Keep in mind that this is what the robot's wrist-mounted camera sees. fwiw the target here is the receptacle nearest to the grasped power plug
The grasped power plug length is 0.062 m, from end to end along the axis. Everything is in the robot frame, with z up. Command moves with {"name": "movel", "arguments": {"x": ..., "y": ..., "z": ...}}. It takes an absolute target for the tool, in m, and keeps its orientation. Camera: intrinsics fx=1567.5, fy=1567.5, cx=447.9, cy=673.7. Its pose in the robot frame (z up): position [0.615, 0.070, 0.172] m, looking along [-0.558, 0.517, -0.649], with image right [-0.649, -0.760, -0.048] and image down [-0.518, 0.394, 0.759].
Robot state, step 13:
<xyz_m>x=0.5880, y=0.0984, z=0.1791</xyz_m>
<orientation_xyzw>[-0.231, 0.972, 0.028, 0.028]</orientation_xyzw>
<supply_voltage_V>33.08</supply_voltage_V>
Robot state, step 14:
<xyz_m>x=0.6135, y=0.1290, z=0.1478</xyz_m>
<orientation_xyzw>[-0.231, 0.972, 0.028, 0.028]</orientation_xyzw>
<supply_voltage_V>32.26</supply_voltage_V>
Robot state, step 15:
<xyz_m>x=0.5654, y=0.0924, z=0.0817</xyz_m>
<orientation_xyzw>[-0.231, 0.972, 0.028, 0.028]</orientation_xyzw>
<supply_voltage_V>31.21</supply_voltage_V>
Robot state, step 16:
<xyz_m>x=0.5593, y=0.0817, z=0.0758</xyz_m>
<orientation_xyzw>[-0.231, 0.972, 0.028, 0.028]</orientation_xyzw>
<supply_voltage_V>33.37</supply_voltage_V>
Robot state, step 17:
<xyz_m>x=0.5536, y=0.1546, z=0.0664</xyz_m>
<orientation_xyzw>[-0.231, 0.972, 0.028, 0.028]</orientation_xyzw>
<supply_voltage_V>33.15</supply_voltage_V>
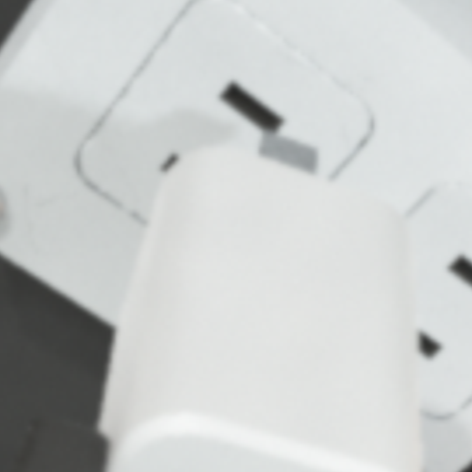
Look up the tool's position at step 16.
x=0.5593, y=0.0817, z=0.0758
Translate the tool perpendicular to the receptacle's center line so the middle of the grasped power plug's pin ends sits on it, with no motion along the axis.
{"name": "movel", "arguments": {"x": 0.5570, "y": 0.1618, "z": 0.0664}}
